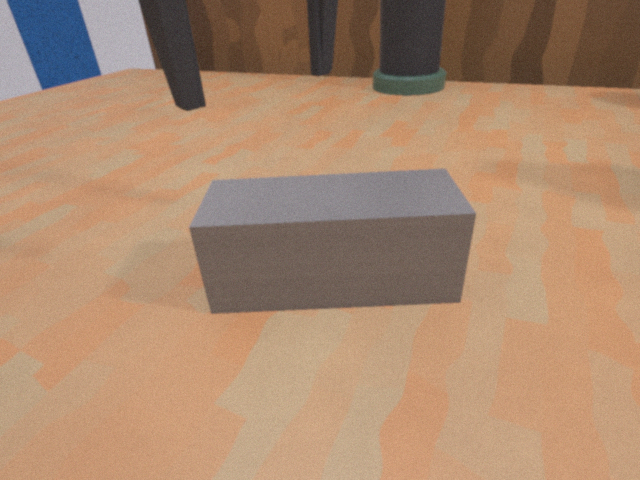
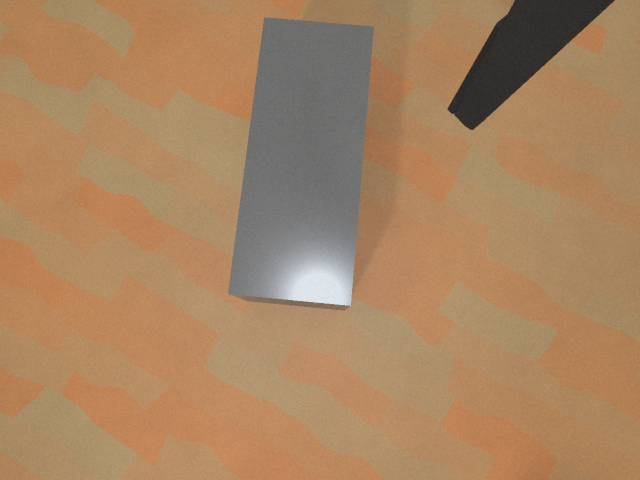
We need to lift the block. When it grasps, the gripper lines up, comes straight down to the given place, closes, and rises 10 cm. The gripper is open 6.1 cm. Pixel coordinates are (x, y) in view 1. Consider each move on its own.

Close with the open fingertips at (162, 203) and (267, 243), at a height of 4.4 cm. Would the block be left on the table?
Yes

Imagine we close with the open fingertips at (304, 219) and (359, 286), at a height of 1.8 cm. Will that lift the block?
Yes.

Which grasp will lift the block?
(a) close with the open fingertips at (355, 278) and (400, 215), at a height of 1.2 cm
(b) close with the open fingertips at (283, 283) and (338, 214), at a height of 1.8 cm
(b)

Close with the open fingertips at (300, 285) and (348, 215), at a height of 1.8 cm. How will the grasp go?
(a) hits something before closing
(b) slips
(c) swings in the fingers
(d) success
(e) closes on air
d

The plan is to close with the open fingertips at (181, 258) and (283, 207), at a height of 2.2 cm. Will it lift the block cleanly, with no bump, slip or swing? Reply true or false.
false

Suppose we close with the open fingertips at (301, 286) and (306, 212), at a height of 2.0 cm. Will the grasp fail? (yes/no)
no

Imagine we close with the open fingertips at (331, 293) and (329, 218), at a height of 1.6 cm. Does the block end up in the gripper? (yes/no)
yes

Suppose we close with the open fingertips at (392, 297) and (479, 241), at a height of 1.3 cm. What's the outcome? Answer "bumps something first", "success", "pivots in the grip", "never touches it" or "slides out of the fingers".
slides out of the fingers

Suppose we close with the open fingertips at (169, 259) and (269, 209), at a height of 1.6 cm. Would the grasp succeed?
No

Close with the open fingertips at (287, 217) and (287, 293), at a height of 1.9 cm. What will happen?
It's held firmly, and lifts cleanly.
